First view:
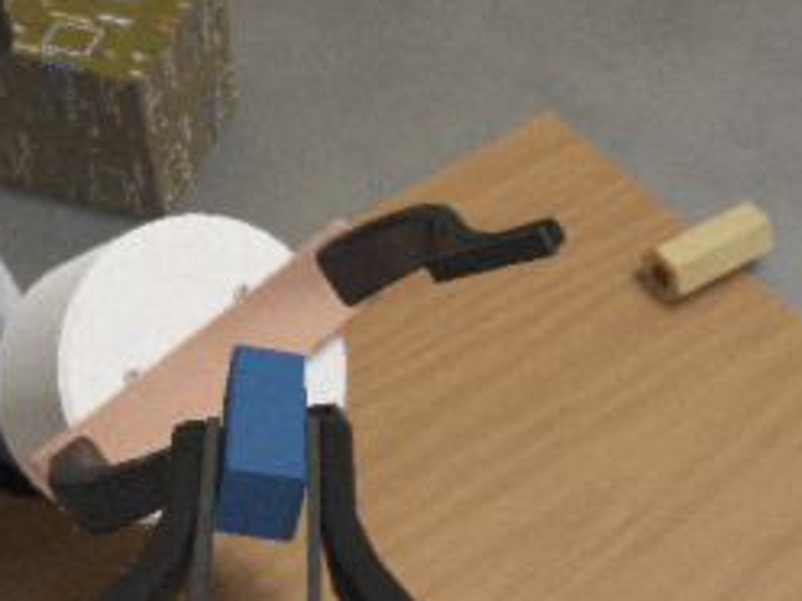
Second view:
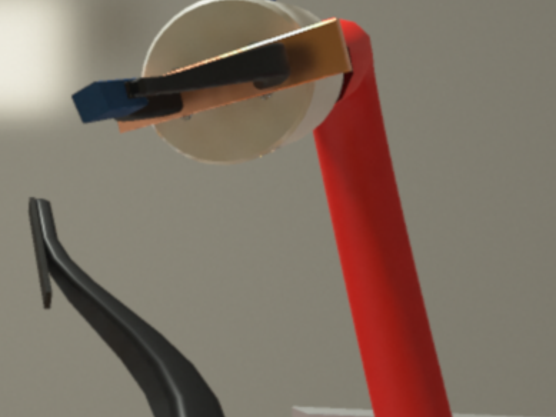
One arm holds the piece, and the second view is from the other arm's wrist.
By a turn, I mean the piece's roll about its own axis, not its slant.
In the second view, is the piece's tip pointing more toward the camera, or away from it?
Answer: Toward

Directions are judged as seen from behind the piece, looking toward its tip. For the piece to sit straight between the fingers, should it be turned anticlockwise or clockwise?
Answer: Anticlockwise

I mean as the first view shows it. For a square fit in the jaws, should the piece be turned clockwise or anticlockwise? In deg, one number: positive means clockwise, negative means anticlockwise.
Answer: -11
